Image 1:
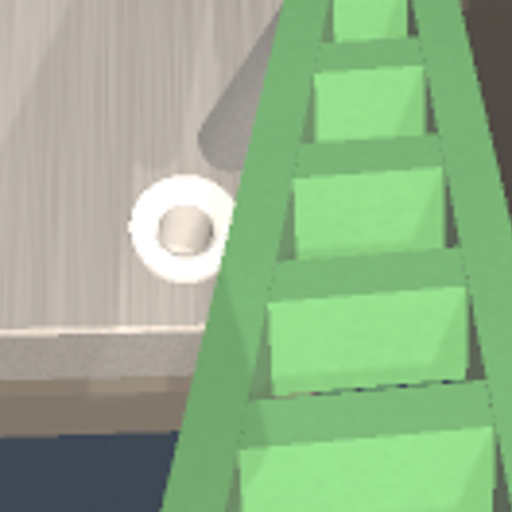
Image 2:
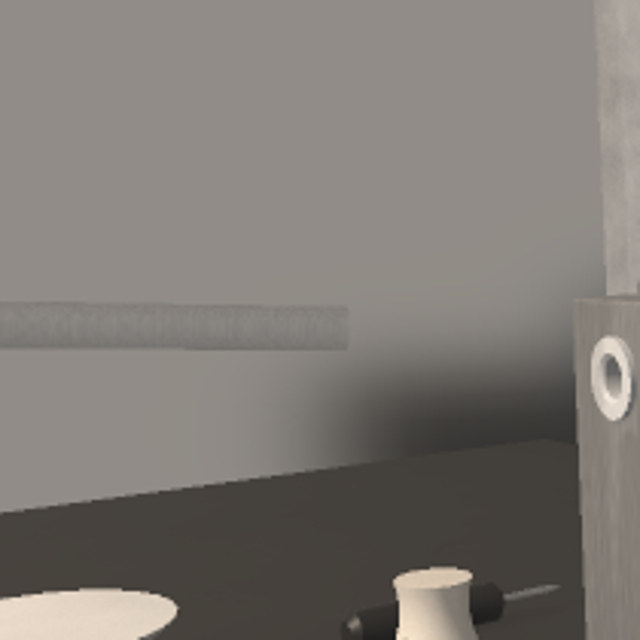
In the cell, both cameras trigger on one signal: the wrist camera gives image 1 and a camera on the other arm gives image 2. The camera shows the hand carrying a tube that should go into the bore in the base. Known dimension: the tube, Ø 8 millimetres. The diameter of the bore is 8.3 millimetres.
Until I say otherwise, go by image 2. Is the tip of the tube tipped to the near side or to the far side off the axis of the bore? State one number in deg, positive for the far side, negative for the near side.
-9

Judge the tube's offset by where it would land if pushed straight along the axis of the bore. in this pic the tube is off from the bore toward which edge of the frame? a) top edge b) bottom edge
a

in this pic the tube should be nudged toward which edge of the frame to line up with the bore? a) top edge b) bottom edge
b

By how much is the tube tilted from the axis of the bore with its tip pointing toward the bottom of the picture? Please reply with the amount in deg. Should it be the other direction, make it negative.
+5

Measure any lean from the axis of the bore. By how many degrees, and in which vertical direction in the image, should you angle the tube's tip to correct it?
5° up
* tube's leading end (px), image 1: (229, 142)
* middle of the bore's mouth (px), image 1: (186, 226)
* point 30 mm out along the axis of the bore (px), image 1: (206, 132)
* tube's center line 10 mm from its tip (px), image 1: (252, 109)
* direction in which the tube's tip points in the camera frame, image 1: [-0.35, 0.53, 0.77]
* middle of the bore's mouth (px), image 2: (610, 378)
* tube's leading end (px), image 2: (346, 328)
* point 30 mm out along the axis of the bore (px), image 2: (471, 392)
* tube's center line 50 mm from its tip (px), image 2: (51, 325)
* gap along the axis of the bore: 5.39 cm
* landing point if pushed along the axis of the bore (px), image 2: (607, 309)
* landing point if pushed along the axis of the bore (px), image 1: (189, 315)

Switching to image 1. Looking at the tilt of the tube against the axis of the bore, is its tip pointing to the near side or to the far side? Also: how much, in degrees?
far side, 2°

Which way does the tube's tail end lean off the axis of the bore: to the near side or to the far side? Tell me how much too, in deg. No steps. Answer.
near side, 2°
